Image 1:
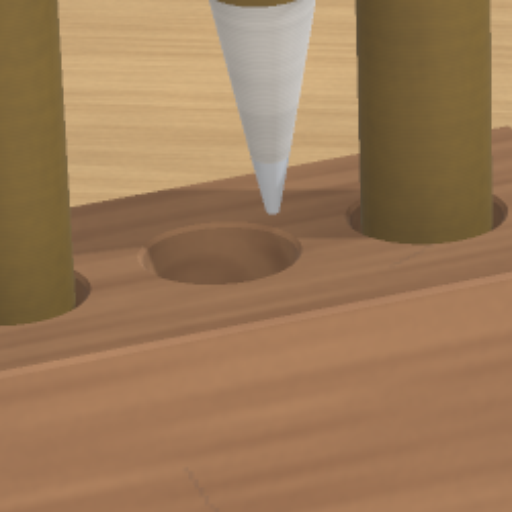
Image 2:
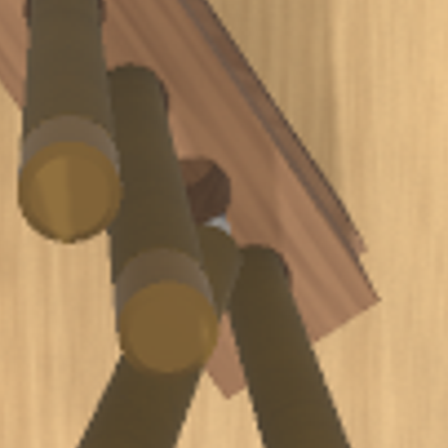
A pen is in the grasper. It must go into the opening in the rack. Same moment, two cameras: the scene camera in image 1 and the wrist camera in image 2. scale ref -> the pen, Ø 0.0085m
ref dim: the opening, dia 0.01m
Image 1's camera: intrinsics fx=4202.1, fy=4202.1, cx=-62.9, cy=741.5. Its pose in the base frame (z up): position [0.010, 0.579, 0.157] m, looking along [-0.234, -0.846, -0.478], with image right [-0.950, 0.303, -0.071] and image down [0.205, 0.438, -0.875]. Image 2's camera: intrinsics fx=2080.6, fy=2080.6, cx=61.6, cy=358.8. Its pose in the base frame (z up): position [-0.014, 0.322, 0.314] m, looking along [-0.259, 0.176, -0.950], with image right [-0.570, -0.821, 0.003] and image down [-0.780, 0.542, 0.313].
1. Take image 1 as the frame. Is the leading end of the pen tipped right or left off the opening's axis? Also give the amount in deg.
right, 1°

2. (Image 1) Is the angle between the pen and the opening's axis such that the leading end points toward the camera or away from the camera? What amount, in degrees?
away, 11°

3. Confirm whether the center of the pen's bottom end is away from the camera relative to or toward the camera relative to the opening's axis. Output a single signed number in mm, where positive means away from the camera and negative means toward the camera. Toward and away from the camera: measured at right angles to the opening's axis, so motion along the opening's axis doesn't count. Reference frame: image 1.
+3

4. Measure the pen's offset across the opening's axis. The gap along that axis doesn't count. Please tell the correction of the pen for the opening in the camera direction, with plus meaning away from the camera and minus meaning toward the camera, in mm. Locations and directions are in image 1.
-3 mm

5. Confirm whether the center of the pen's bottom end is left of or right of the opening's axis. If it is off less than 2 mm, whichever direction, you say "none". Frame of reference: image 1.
right
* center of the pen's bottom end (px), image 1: [272, 210]
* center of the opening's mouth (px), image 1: [219, 252]
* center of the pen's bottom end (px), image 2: [222, 217]
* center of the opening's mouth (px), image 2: [192, 195]
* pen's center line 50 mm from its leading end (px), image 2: [167, 350]
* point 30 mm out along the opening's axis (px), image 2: [208, 257]
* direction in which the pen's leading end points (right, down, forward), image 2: [0.19, -0.34, 0.92]
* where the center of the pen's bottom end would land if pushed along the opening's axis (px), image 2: [222, 214]
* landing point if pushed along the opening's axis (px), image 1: [273, 231]

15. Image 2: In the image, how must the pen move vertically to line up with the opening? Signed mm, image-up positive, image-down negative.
+3 mm
